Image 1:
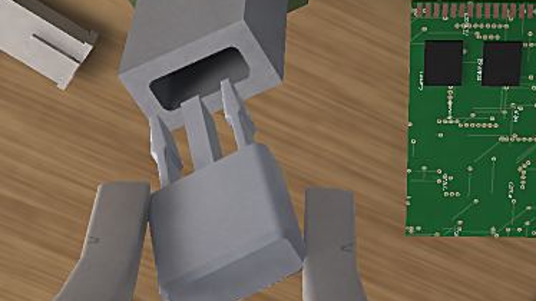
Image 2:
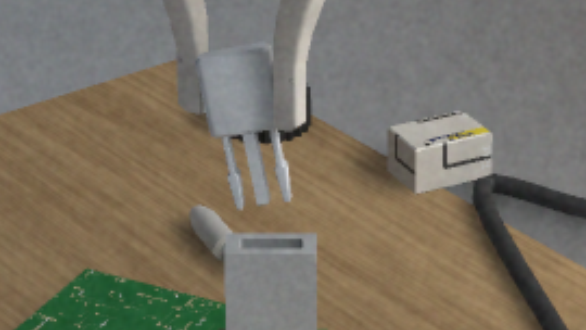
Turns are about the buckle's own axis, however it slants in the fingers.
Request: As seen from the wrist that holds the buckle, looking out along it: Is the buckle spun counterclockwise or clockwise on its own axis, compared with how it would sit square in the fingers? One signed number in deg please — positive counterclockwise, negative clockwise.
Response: 26
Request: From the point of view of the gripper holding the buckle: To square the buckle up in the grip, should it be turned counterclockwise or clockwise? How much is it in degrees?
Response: clockwise, 26°
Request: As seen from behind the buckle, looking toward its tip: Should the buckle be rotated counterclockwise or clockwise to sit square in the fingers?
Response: clockwise
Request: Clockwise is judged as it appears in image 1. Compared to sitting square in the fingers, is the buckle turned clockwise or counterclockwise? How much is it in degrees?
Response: counterclockwise, 26°
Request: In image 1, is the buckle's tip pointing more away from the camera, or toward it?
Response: away
